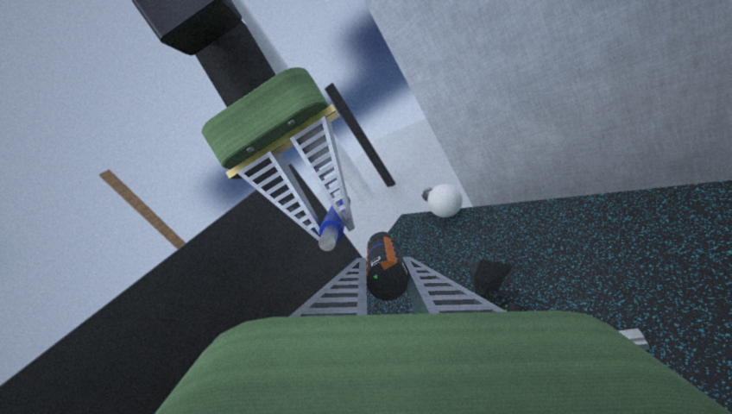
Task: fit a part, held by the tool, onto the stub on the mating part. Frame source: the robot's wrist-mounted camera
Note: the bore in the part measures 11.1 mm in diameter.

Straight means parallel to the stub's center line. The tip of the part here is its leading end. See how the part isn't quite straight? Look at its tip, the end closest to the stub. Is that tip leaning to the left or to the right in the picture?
Right
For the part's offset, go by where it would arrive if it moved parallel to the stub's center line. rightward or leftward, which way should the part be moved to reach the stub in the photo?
leftward
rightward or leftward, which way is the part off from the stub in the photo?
rightward
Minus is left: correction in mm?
-34.3 mm
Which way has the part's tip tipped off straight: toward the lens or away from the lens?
Away from the lens, by 6°.
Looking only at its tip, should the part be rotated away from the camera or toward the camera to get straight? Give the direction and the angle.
Toward the camera, 6°
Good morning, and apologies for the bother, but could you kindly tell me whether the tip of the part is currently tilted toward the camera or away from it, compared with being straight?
Away
